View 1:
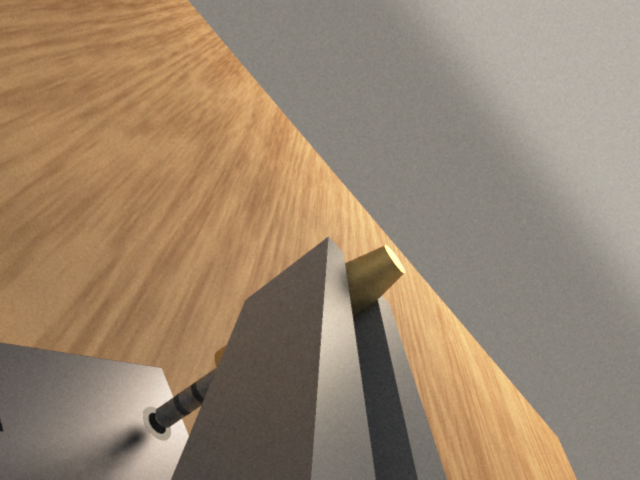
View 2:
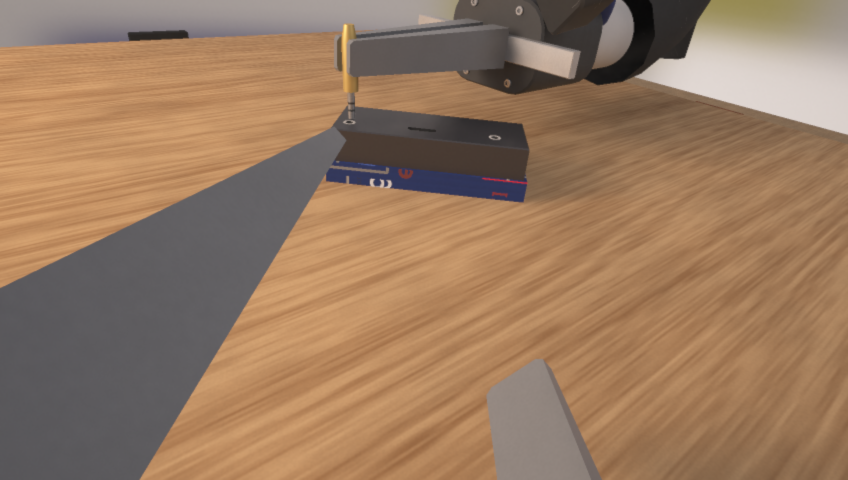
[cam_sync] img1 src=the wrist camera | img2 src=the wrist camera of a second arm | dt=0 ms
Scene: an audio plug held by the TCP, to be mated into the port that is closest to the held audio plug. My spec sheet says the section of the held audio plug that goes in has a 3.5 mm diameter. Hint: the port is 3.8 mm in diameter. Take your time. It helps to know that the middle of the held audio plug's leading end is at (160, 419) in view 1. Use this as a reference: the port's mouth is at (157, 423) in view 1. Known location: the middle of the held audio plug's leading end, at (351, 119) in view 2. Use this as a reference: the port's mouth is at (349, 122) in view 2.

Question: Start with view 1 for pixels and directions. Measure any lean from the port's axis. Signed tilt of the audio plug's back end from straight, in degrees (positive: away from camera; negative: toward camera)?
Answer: +1.9°

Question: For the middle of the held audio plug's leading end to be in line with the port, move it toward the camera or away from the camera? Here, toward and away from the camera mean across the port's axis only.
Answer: away

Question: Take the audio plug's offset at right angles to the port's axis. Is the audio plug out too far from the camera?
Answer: No

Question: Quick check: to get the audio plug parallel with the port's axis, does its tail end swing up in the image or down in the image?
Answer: up

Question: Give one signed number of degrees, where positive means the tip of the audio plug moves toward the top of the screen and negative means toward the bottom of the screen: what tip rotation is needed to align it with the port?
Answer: -1.9

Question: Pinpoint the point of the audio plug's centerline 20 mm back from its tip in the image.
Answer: (261, 350)

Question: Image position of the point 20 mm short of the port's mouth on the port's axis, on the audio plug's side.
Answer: (252, 352)

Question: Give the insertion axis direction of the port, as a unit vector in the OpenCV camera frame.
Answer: [-0.77, 0.59, 0.25]

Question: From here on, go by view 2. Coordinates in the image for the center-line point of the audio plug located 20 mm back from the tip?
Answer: (350, 78)

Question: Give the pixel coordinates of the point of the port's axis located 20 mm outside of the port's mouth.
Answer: (349, 82)

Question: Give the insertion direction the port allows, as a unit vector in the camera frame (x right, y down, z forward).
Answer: [-0.08, 0.85, 0.52]

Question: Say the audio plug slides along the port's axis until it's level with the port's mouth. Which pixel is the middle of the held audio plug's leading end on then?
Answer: (351, 122)

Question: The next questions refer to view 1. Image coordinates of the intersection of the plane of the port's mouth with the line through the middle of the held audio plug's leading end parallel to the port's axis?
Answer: (153, 425)
